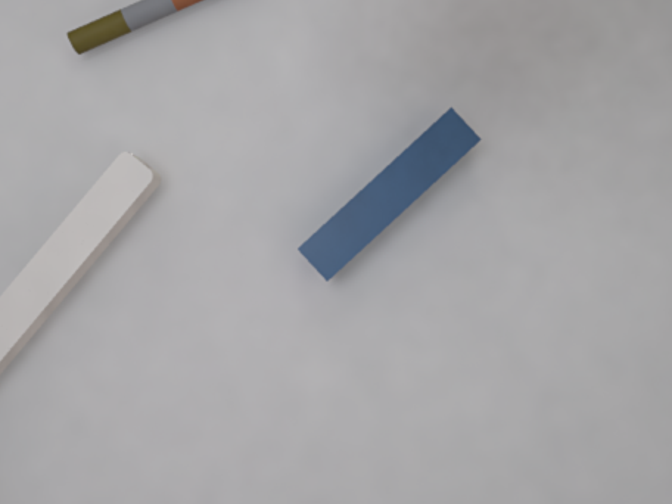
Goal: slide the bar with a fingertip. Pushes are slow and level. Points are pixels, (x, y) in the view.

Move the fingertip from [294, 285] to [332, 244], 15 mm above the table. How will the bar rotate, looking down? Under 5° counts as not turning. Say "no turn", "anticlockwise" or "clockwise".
no turn
